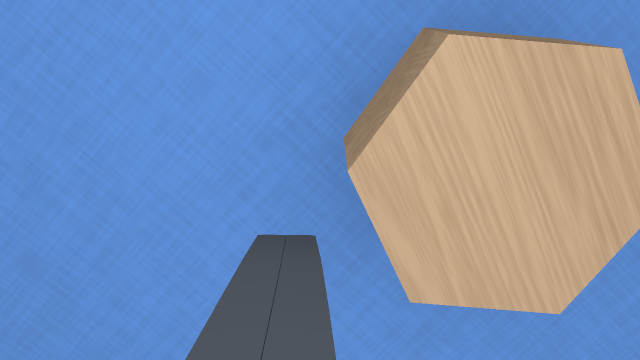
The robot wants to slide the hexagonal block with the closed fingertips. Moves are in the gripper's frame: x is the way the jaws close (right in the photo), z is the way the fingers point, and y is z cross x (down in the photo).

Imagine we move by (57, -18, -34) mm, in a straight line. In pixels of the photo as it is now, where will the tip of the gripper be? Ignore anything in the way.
(577, 231)

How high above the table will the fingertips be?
54 mm

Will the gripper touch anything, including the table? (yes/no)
yes

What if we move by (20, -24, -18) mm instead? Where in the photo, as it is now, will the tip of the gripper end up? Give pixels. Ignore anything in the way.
(372, 174)
